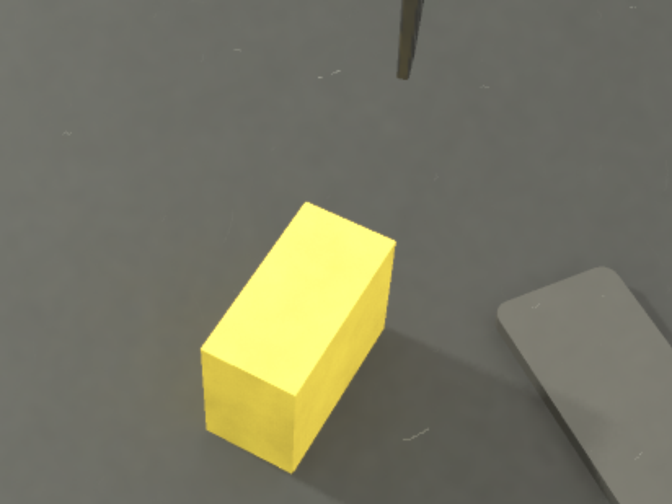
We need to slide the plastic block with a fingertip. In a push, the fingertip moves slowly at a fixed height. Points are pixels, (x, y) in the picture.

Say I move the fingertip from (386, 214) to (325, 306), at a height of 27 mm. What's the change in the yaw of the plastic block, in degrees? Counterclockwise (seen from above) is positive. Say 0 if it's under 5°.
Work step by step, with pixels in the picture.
In the picture, it goes mostly down.
The center of mass is at (299, 337). Projected to the push's height, it's at (298, 346).
The push's line passes through the center of mass.
Pushing down, through the center of mass, slides it with almost no turn.
Answer: 0
